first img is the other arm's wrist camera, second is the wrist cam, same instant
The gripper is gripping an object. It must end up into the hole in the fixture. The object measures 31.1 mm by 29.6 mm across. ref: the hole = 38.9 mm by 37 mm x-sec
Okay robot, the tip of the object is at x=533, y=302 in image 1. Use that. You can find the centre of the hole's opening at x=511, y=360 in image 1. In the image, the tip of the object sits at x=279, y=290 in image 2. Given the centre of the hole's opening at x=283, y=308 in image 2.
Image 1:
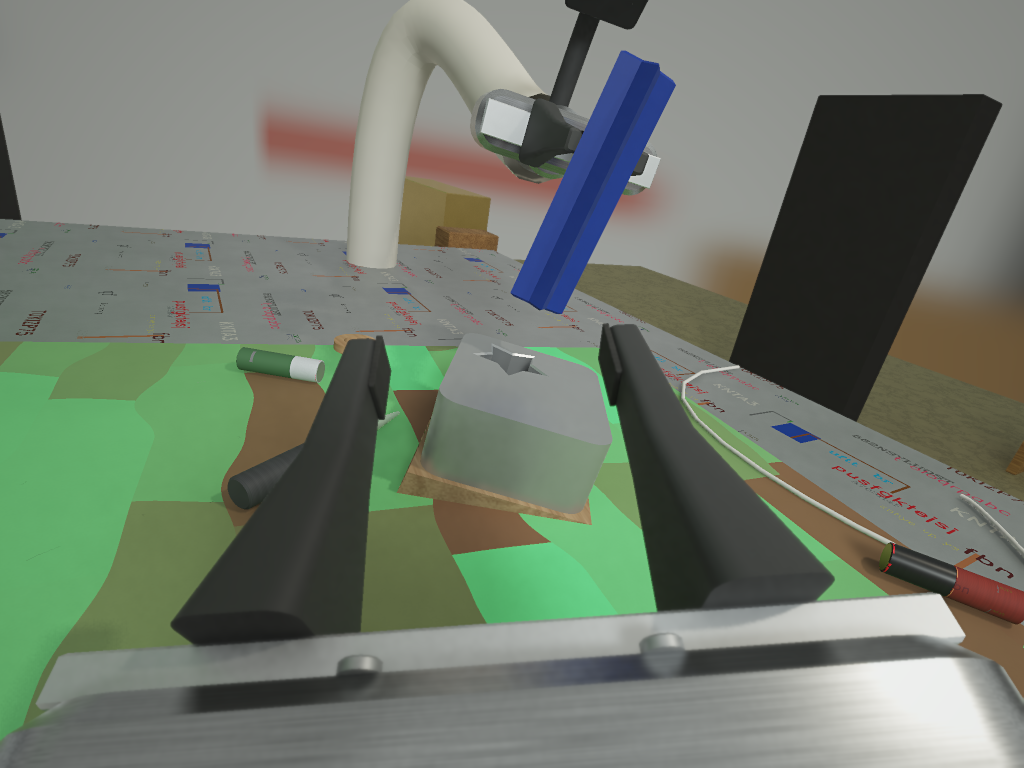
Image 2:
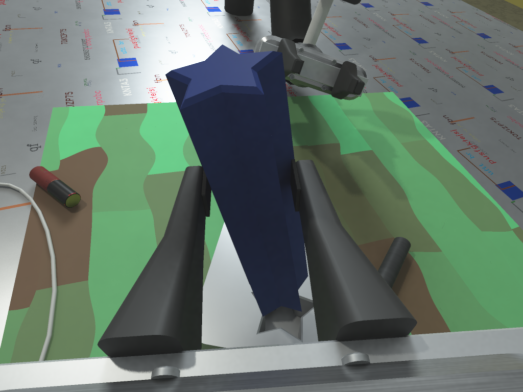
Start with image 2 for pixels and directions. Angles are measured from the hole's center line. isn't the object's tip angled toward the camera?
no
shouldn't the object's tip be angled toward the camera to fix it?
yes
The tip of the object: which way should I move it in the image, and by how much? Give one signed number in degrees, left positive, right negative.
8°
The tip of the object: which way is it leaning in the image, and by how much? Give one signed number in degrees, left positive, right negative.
-8°
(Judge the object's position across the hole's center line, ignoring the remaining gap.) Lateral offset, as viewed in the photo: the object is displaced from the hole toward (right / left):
Left
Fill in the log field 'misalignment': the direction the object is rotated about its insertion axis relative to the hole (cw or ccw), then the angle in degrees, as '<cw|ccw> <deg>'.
ccw 14
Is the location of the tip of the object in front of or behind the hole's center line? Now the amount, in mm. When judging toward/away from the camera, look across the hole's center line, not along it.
in front, 5.9 mm
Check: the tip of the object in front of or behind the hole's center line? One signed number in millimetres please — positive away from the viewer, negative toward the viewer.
-5.9
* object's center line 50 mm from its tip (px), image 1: x=575, y=213
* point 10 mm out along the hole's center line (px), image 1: x=516, y=343
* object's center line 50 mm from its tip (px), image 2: x=265, y=234
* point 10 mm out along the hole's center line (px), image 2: x=284, y=300
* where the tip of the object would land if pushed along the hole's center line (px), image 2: x=278, y=317
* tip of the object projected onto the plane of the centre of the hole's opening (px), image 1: x=515, y=357
